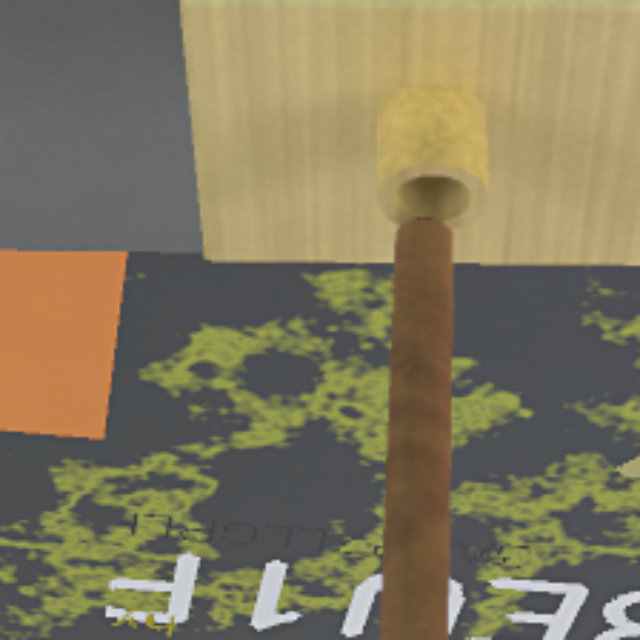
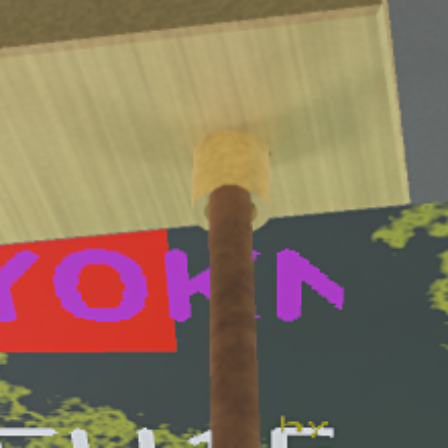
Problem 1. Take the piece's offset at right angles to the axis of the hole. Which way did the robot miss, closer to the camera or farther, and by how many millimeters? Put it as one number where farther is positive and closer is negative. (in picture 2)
-4 mm
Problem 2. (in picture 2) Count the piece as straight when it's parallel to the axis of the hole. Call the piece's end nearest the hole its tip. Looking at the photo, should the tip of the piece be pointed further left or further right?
It should be pointed further right.
